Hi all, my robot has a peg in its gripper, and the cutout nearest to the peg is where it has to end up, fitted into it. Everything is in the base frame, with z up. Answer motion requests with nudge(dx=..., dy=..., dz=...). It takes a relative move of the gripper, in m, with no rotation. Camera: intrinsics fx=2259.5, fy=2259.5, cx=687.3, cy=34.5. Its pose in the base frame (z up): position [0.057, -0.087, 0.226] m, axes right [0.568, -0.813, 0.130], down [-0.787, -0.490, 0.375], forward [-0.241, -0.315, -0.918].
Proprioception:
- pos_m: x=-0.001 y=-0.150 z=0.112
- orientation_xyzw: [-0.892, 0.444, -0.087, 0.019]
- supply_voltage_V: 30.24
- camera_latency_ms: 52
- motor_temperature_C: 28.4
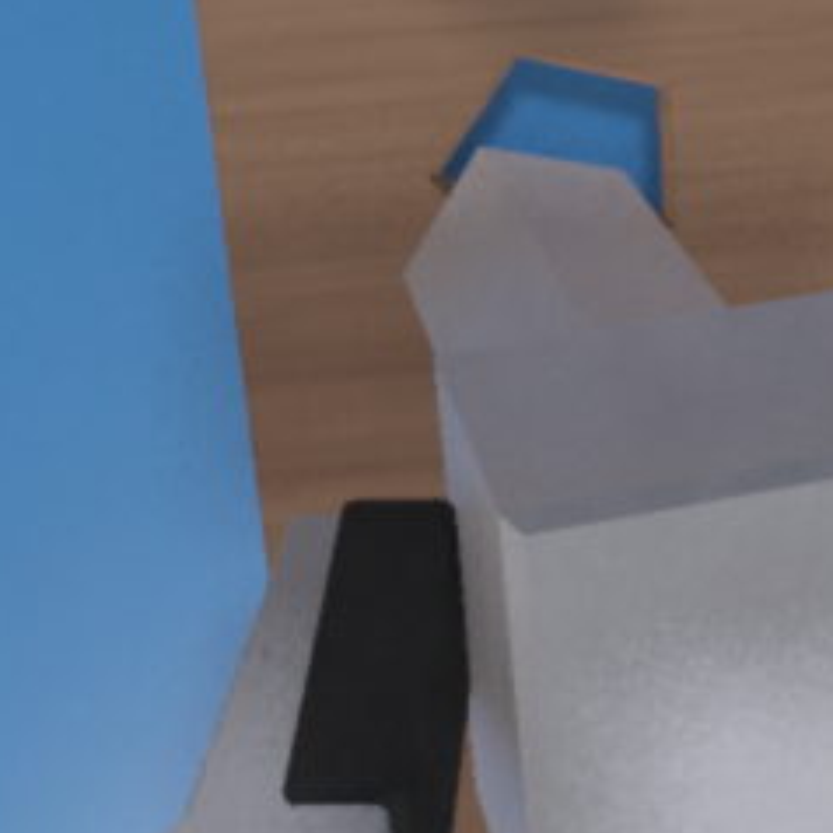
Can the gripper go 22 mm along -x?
nudge(dx=-0.022, dy=0.000, dz=0.000)
